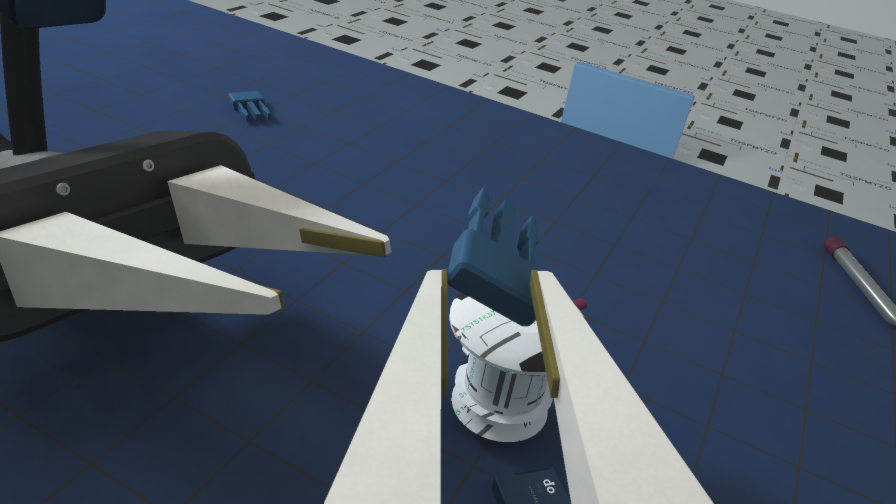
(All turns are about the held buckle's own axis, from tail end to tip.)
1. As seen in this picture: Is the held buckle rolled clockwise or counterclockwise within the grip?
clockwise

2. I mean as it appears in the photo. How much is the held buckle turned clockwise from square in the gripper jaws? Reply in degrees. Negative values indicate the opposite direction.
+30

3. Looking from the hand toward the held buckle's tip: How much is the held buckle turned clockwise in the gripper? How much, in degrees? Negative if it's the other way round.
+30

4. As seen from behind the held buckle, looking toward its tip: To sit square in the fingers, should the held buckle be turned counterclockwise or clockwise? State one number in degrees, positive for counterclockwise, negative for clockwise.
+30
